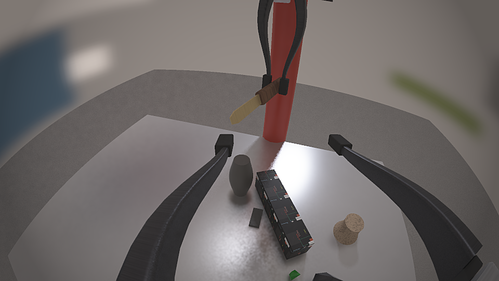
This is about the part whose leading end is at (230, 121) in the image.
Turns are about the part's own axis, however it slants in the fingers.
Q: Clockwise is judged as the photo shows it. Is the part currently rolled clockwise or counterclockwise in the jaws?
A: Counterclockwise
